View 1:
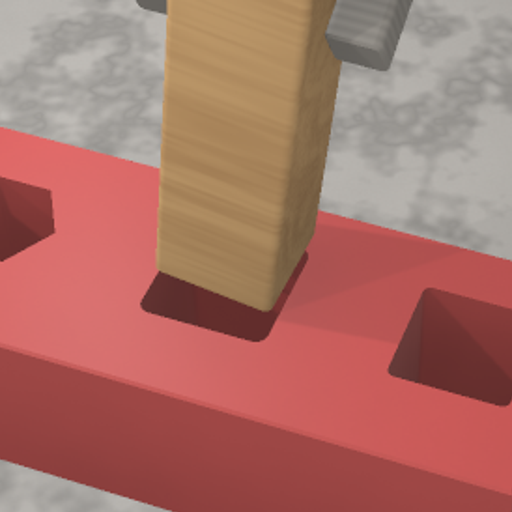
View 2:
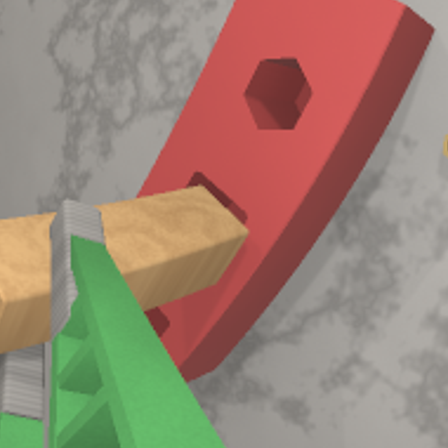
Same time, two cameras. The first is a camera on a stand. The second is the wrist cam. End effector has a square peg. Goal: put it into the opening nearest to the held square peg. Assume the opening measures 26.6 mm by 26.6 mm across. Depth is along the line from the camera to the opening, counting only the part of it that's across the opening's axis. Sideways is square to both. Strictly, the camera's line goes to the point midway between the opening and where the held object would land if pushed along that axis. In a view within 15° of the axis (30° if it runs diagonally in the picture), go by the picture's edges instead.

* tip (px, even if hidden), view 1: (236, 250)
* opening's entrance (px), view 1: (225, 279)
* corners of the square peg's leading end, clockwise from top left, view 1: (206, 192), (312, 232), (267, 312), (157, 269)
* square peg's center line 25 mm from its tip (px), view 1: (245, 161)
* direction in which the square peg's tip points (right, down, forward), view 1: [-0.14, 0.57, 0.81]
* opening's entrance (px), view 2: (202, 223)
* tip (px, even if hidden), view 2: (209, 234)
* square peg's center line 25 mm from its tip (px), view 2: (153, 251)
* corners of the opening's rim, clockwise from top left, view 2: (196, 168), (250, 216), (208, 277), (161, 228)
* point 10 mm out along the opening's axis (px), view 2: (184, 226)
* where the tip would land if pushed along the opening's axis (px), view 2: (213, 233)
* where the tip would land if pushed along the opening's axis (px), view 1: (236, 260)
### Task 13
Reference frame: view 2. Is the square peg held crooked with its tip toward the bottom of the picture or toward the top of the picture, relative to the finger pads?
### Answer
up
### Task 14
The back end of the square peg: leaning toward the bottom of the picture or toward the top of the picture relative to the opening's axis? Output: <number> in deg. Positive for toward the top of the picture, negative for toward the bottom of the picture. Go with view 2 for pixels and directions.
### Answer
-5
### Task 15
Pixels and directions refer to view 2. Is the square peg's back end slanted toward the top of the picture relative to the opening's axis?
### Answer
no
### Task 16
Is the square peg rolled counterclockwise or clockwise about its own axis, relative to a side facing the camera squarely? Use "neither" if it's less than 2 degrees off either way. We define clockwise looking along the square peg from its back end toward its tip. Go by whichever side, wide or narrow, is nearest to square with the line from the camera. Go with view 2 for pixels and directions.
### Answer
counterclockwise
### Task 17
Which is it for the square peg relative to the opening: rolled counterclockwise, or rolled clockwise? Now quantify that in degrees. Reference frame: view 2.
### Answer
1 degree clockwise
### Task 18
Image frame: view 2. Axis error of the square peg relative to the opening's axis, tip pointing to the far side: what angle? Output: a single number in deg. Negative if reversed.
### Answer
-5
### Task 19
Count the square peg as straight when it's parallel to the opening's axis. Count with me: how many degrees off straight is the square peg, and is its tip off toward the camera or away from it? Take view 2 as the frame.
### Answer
5 degrees, toward the camera.
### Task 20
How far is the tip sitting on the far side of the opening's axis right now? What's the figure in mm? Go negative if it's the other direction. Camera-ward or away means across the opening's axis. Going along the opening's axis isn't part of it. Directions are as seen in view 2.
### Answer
-4
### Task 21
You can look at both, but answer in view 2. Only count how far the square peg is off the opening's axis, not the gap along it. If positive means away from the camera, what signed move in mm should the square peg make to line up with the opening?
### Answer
+4 mm
